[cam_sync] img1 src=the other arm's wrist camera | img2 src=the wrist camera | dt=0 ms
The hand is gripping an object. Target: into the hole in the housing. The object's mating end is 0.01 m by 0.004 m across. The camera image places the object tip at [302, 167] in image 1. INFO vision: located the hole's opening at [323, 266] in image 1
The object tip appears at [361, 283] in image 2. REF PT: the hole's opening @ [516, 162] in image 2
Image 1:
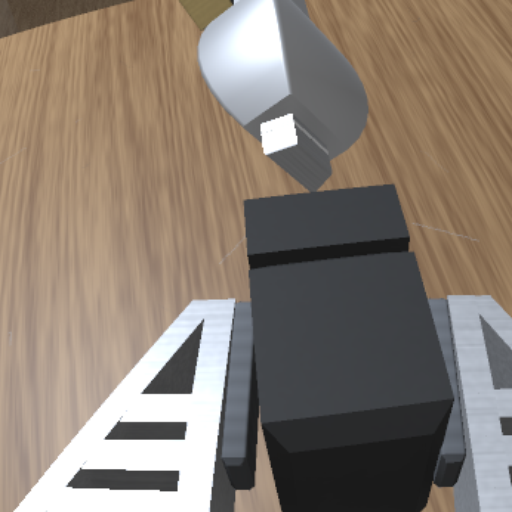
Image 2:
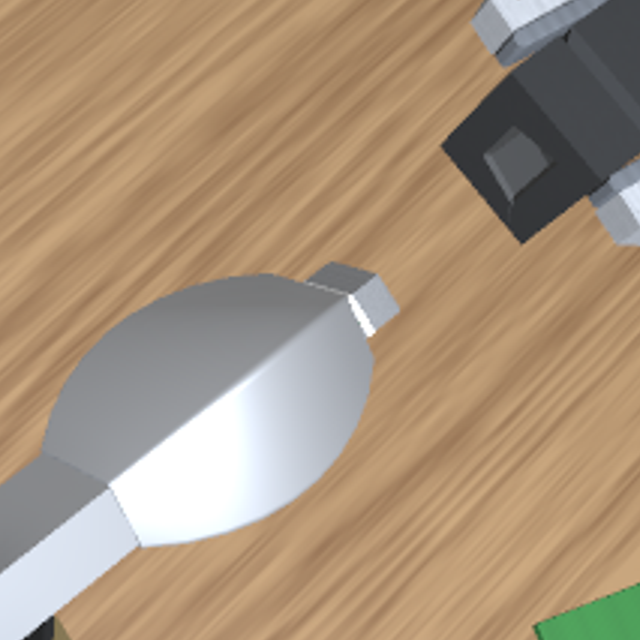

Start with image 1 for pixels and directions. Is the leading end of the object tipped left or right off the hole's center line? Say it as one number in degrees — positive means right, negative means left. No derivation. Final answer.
1
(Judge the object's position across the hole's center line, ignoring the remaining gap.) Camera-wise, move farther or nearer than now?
Nearer
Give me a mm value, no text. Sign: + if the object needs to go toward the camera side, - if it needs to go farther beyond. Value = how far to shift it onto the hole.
3.5
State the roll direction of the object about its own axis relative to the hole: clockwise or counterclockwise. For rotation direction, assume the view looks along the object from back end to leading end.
Clockwise
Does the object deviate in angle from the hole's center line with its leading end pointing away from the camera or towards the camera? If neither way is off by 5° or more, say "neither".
neither
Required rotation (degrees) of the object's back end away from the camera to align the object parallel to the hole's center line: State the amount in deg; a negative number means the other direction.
3
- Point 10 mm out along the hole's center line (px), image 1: [311, 198]
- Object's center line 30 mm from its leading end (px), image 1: [278, 38]
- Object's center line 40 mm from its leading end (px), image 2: [49, 529]
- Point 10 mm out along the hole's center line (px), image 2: [443, 217]
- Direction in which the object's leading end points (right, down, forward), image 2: [0.75, -0.55, 0.36]
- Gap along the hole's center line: 19.6 mm
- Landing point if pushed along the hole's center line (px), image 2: [504, 175]
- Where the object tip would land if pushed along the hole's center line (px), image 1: [322, 289]
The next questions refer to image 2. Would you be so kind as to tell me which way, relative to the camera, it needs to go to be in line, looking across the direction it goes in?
Toward the camera
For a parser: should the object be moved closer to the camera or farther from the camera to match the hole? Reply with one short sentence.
It should be moved closer to the camera.
